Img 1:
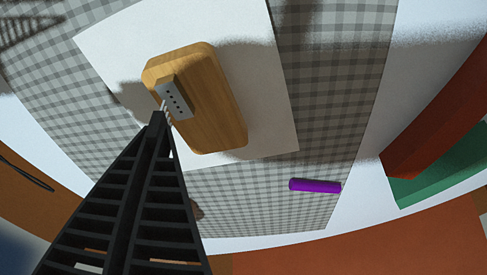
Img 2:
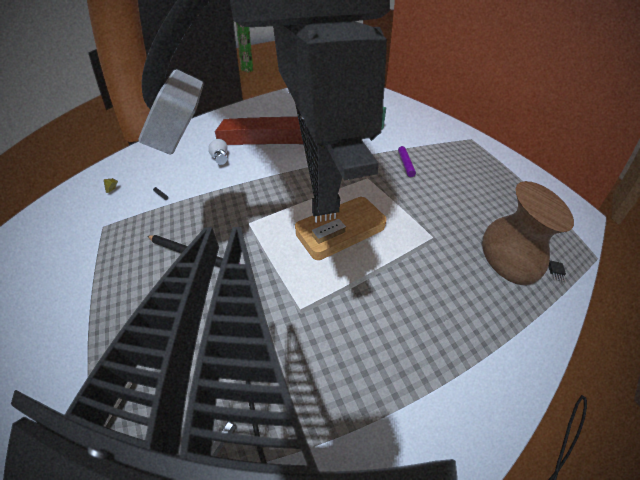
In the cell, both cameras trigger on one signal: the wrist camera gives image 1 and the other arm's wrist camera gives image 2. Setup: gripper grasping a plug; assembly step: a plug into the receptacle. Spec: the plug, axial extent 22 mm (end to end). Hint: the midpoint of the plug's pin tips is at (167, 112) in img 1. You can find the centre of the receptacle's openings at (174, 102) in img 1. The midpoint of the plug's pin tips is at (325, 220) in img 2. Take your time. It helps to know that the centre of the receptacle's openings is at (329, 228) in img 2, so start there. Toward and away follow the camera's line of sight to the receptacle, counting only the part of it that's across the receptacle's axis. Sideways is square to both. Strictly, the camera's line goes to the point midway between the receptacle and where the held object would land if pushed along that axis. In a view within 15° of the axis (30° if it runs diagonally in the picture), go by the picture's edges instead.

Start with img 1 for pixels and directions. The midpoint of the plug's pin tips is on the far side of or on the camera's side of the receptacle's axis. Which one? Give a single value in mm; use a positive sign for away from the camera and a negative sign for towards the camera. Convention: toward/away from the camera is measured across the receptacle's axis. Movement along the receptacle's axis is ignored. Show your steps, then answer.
Img 1: leading end at (167, 112), receptacle at (174, 102)
Img 2: leading end at (325, 220), receptacle at (329, 228)
Let g be the gap along the axis, d the offset away from img 1's camera, and s the offset to the right in img 1
s ≈ -1.9 mm
In img 1 it looks 5.0 mm out along the axis: 0.7 g + 0.72 d + 0.01 s = 5.0
In img 2 it looks -2.9 mm across the axis (right is positive): 1.0 d + 0.08 s = -2.9
Solving: g = 10.0 mm, d = -2.7 mm
Final answer: -2.7

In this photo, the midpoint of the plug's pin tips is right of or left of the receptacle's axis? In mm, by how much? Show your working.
Leading end at (167, 112), receptacle at (174, 102)
Gap along the axis ≈ 10.0 mm
Pushed straight in, it lands at (171, 97)
Its miss has a component of 3.9 px left
Scale that way ≈ 2.09 px/mm
Offset = 3.9 / 2.09 = 1.9 mm
Final answer: 1.9 mm left

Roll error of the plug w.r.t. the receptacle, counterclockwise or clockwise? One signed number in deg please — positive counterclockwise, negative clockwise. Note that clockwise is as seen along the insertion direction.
-16
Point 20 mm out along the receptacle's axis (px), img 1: (167, 134)
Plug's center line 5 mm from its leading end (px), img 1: (165, 120)
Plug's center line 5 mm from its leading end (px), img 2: (325, 215)
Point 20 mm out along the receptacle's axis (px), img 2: (329, 208)
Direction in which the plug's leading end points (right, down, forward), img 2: [-0.01, 0.63, 0.77]
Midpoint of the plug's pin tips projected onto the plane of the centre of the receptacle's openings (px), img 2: (325, 229)

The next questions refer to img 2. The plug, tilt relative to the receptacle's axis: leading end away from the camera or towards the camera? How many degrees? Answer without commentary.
2° away
